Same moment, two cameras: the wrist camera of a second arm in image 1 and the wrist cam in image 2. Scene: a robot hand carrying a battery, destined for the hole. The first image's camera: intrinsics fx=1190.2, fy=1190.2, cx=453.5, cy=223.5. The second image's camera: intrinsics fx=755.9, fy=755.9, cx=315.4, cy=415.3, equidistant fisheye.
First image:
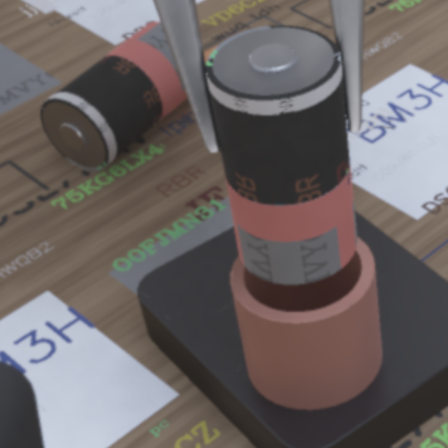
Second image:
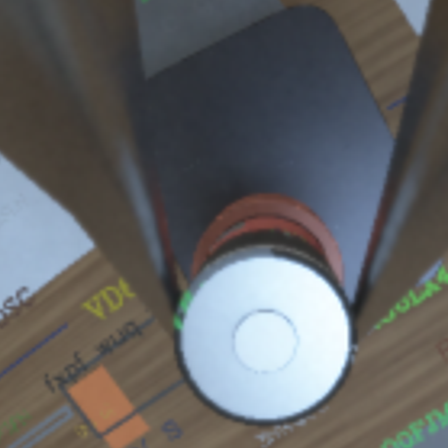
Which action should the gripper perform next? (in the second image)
It's lined up and straight, so guide it straight in.
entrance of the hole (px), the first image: (302, 270)
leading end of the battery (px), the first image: (298, 244)
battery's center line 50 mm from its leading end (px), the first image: (278, 97)
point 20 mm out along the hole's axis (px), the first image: (295, 216)
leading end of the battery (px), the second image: (266, 281)
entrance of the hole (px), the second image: (267, 275)
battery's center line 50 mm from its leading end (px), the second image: (265, 326)
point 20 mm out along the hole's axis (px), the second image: (267, 289)
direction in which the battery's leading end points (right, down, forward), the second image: [-0.06, -0.34, 0.94]
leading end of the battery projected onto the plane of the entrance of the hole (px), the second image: (266, 275)
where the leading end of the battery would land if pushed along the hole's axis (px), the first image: (302, 269)
